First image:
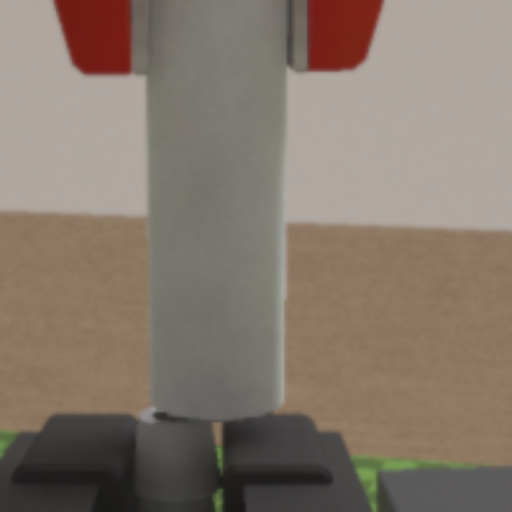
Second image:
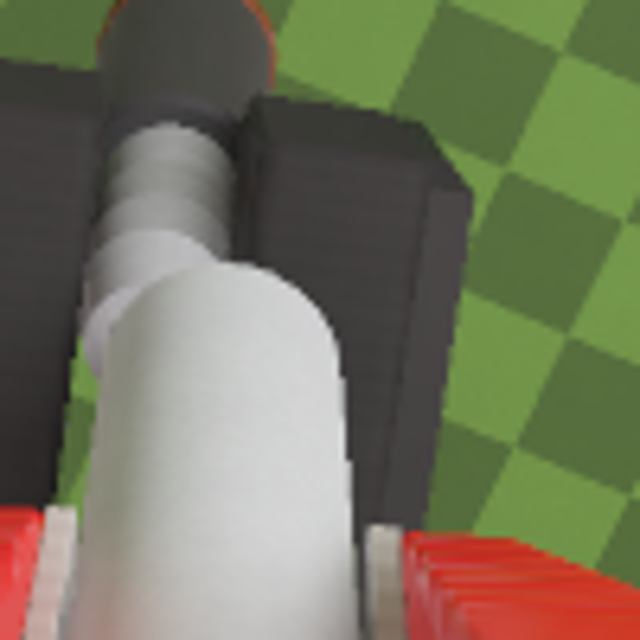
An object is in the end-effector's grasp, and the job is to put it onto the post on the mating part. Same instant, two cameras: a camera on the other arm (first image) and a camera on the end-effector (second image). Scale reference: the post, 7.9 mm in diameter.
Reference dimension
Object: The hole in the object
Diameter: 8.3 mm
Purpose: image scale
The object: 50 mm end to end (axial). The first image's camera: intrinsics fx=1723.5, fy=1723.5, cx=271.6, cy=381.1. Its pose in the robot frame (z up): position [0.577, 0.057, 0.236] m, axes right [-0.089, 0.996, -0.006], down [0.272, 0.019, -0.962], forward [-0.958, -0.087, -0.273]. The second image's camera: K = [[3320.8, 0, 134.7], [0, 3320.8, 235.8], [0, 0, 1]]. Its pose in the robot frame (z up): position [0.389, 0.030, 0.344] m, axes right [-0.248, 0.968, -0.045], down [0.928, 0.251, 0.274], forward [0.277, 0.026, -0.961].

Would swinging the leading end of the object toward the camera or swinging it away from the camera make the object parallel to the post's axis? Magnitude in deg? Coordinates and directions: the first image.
0 degrees
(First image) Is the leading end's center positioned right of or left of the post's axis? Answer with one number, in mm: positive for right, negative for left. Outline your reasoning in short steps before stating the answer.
Leading end at (217, 402), post at (174, 414)
Gap along the axis ≈ 1.2 mm
Pushed straight on, it lands at (217, 416)
Its miss has a component of 42.4 px right
Scale that way ≈ 11.78 px/mm
Offset = 42.4 / 11.78 = 3.6 mm
Final answer: 3.6
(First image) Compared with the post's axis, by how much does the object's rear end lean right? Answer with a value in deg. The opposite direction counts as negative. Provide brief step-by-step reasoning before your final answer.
Leading end at (217, 402)
30 mm back along its center line: (216, 43)
If it were straight, that would be at (211, 42)
The difference has a component of 4.7 px right
At about 12.55 px/mm, that's 4.7 / 12.55 = 0.4 mm
Its rear end leans asin(0.4 / 30) = 1° that way, so its leading end points left
Final answer: 1
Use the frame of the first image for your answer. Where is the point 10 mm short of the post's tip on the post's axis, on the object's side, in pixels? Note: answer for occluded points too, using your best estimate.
(172, 300)
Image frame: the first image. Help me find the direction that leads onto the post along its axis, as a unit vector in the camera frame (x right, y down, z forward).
[0.01, 0.96, 0.28]
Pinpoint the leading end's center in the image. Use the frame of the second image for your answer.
(220, 375)
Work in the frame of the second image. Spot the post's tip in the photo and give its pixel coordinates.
(148, 345)
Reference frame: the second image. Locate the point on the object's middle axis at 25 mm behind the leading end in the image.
(215, 579)
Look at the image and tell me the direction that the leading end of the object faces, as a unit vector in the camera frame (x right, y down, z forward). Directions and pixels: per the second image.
[0.03, -0.29, 0.96]
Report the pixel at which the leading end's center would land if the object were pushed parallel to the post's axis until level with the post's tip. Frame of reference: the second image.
(221, 366)
